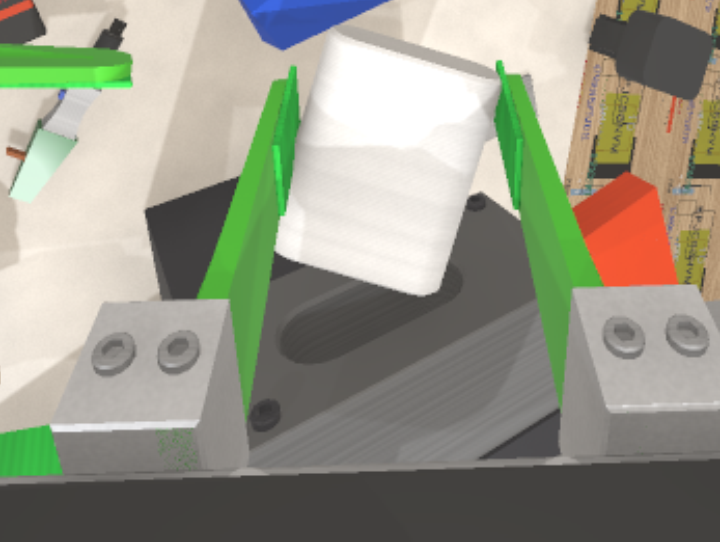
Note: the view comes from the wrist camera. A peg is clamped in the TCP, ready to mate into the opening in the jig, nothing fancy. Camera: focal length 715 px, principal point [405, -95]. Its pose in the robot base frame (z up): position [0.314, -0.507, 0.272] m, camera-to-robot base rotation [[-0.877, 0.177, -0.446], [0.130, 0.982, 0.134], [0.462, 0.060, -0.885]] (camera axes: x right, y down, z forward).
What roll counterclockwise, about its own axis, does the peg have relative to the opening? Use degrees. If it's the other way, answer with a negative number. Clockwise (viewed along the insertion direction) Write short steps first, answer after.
Across its leading end, its midline runs from [271, 238] to [434, 284]
Matched to the opening, that would run from [273, 262] to [423, 260]
So it's rolled about 27° clockwise
Answer: -27
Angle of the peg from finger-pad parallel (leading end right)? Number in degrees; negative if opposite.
-18
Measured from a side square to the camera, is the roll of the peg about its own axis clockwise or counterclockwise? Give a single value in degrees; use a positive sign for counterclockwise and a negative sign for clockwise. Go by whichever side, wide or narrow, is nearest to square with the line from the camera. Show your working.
Across its leading end, its midline runs from [271, 238] to [434, 284]
Square to the camera, that would run from [273, 233] to [434, 289]
So it's rolled about 6° counterclockwise
Answer: 6
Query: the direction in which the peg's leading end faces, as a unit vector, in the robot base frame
[0.40, 0.91, -0.12]
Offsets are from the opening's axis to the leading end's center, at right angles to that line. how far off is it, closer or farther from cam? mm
closer, 3.7 mm
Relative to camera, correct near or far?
Far
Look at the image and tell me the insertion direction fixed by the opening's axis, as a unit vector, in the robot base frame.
[0.00, 1.00, 0.00]
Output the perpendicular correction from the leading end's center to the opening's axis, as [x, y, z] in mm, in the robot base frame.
[-4.4, 0.0, -2.4]
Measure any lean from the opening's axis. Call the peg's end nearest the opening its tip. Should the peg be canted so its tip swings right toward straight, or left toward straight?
Right
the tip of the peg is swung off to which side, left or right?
left
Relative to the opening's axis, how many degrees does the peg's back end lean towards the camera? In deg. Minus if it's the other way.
-1
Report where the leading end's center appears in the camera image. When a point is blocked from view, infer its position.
[353, 261]
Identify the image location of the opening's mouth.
[374, 302]
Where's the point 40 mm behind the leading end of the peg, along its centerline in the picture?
[404, 93]
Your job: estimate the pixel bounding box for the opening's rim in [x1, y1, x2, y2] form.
[279, 254, 462, 360]
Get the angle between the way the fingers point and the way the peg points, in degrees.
106°
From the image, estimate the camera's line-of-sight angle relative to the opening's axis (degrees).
54°
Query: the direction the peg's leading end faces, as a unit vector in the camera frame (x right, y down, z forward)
[-0.29, 0.96, 0.04]
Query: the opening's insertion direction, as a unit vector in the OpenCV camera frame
[0.13, 0.98, 0.13]
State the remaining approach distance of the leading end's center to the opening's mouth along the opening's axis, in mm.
13.7 mm
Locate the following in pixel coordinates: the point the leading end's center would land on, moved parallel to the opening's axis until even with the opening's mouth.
[361, 316]
